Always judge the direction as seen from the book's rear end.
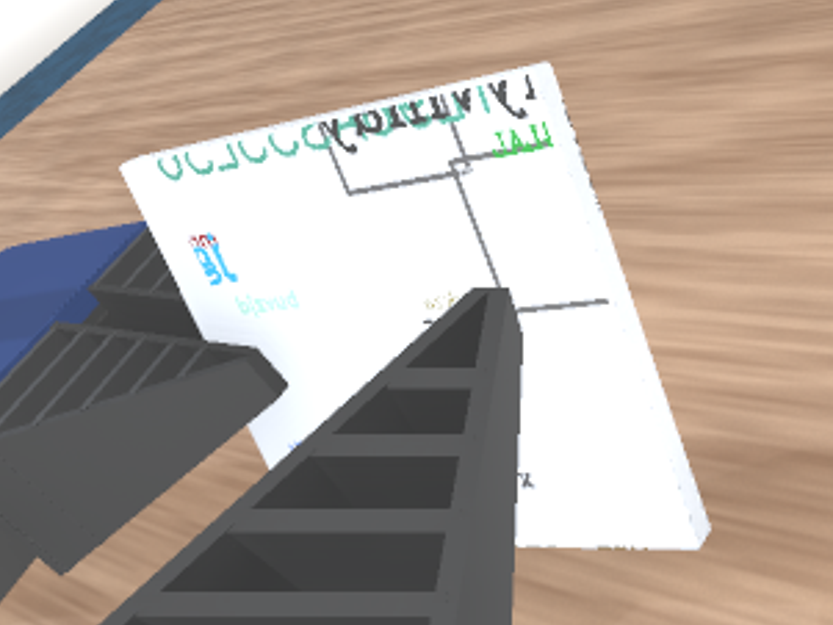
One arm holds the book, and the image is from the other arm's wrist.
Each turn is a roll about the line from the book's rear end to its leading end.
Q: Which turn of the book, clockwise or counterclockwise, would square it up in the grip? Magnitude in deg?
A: 17° clockwise
